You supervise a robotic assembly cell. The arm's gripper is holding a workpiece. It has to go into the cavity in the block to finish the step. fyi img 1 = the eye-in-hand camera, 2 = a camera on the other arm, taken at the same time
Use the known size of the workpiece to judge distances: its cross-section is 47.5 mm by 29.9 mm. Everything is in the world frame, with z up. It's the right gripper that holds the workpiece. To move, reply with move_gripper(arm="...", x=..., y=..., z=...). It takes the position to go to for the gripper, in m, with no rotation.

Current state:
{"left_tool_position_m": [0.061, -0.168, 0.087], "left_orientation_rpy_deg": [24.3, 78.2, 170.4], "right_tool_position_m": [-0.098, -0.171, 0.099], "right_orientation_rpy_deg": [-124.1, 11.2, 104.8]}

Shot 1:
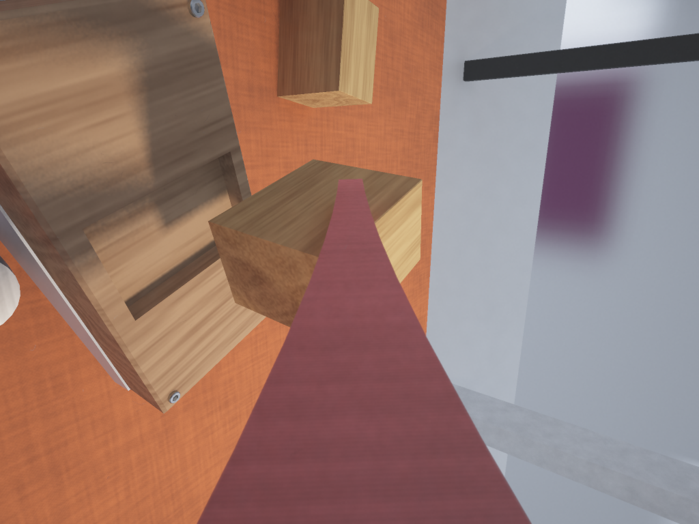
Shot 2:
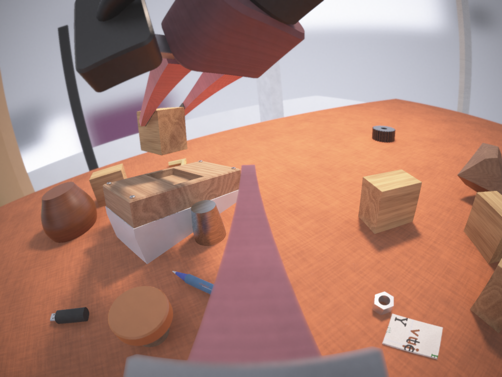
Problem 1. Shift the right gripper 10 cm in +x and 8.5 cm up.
move_gripper(arm="right", x=0.002, y=-0.171, z=0.184)
